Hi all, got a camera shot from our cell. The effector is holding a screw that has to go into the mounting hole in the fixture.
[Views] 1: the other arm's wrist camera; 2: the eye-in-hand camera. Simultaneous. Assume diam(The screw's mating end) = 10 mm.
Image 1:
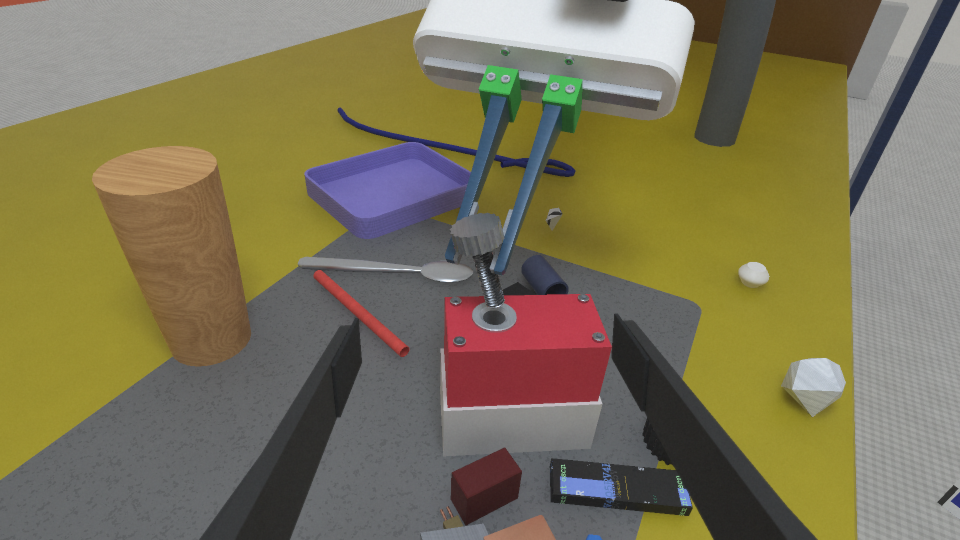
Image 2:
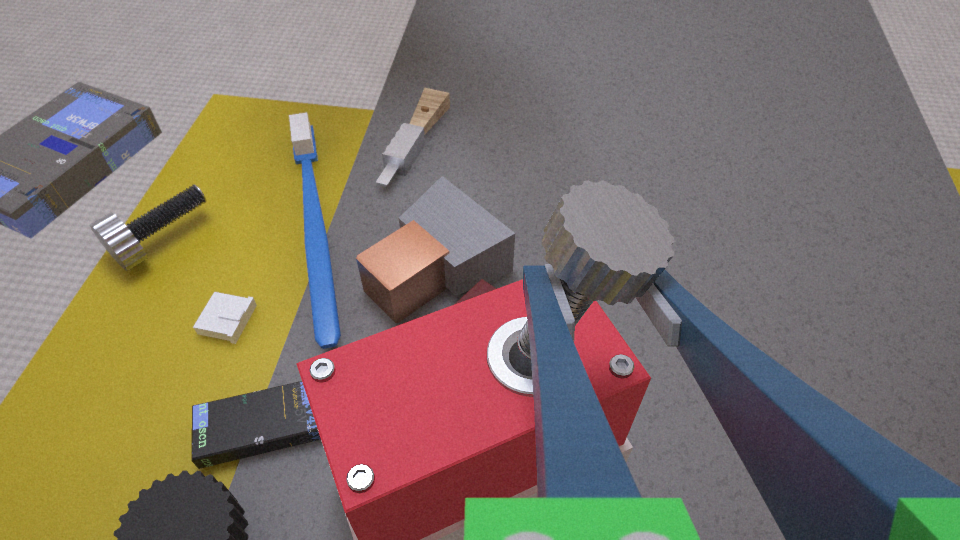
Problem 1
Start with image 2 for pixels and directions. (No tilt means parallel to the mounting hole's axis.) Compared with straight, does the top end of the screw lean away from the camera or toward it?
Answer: away
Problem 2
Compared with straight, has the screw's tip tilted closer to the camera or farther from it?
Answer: Closer to the camera.
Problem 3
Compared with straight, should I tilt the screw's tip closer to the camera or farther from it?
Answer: Farther from the camera.
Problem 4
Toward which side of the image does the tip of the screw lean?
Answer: Left
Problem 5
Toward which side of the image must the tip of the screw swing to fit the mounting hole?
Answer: Right
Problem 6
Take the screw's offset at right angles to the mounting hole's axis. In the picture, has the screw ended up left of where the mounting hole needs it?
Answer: No
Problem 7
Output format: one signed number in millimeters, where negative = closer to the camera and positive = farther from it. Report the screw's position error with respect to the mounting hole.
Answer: -1.6
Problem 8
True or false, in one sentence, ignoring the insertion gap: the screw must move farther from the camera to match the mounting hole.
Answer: True, it must move farther from the camera.
